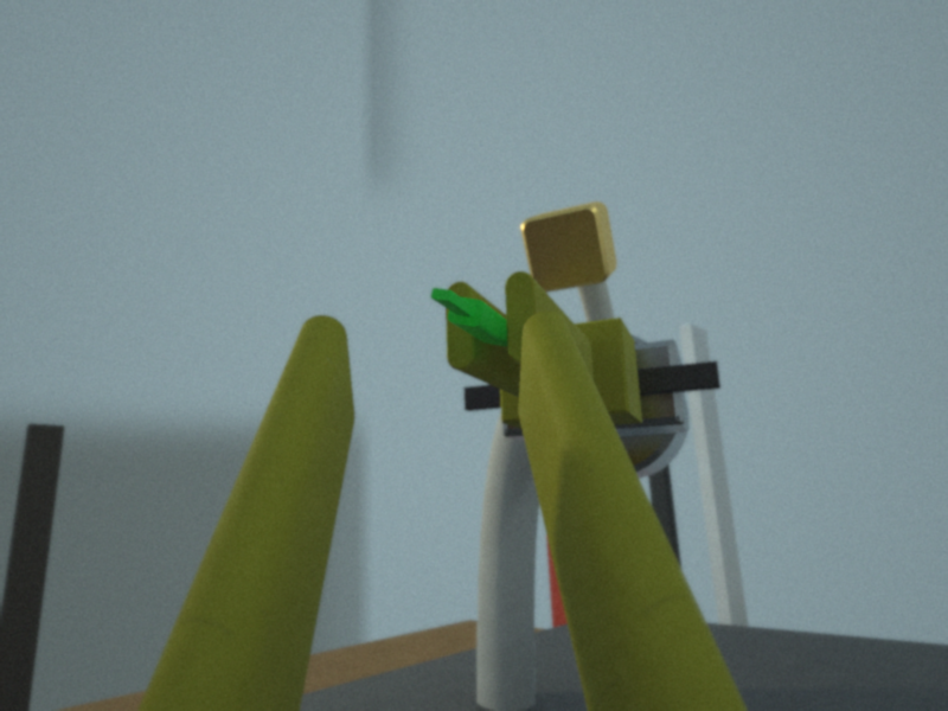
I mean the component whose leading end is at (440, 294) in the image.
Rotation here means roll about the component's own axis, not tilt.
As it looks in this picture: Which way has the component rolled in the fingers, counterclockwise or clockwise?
Clockwise
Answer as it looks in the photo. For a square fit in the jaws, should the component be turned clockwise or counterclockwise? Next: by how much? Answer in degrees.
Counterclockwise, 17°
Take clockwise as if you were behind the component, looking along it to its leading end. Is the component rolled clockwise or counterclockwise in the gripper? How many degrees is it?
Counterclockwise, 17°
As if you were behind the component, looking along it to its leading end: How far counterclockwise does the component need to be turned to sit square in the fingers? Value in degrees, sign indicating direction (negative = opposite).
-17
